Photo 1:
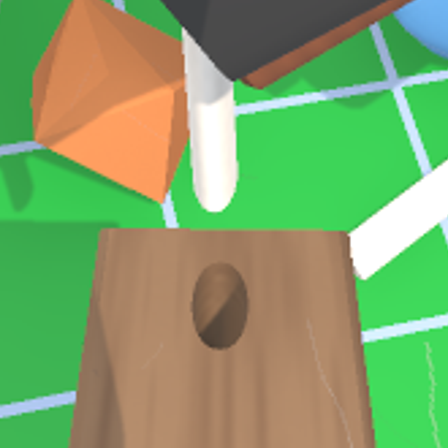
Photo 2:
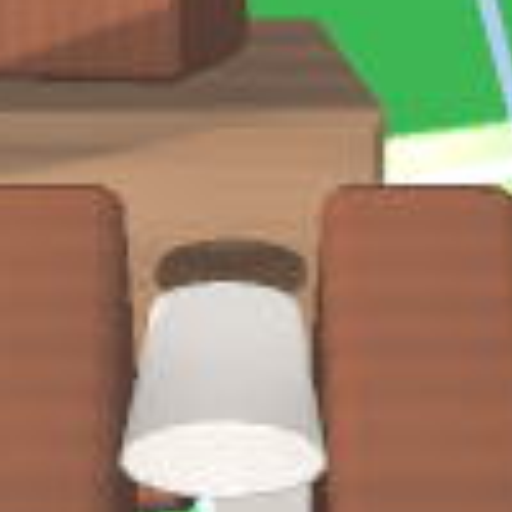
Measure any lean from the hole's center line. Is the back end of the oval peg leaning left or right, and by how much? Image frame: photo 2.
Left, 2°
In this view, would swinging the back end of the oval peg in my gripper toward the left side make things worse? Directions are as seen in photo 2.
Yes
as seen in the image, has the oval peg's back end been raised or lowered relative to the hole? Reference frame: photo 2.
it's been raised.
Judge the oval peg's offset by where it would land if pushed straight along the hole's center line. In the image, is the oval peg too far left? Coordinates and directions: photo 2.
Yes
